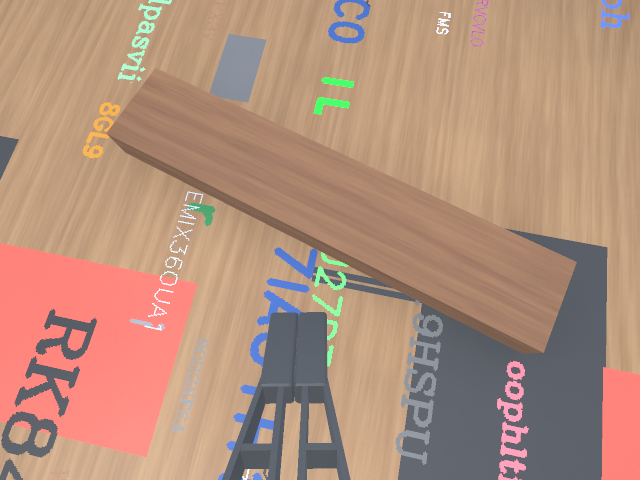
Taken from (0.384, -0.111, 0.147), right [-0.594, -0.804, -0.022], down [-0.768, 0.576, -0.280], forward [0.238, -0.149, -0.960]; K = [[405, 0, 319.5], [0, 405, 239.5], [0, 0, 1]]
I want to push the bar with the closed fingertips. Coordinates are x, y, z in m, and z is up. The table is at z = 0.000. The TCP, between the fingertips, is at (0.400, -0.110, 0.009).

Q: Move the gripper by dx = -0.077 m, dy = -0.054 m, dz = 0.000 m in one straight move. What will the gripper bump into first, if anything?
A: Nothing

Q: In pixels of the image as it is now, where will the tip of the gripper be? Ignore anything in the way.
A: (582, 417)

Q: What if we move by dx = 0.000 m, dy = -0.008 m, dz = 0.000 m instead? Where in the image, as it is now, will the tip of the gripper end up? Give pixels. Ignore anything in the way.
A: (318, 306)

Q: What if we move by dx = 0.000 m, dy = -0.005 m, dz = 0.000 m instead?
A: (310, 312)

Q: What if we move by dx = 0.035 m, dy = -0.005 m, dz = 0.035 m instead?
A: (229, 194)

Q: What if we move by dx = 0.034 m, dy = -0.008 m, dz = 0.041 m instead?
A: (239, 182)
